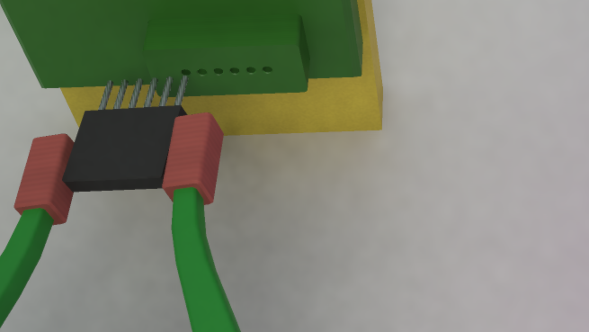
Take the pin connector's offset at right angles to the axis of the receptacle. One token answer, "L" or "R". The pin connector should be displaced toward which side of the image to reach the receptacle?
R

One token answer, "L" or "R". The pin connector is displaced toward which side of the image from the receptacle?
L

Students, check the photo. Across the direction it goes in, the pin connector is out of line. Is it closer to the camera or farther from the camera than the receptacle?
Farther

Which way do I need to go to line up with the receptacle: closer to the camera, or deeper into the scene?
Closer to the camera.

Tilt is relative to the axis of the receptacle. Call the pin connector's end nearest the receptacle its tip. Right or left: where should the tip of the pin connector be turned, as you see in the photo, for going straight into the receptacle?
left

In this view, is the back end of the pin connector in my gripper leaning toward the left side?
Yes

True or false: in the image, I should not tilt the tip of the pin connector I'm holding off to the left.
False

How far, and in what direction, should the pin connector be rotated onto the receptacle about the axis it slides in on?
10.3 degrees clockwise

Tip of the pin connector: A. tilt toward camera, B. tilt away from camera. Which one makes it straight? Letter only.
B

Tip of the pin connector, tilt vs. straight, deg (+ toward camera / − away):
5.5°

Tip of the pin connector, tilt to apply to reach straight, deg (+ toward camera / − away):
-5.5°
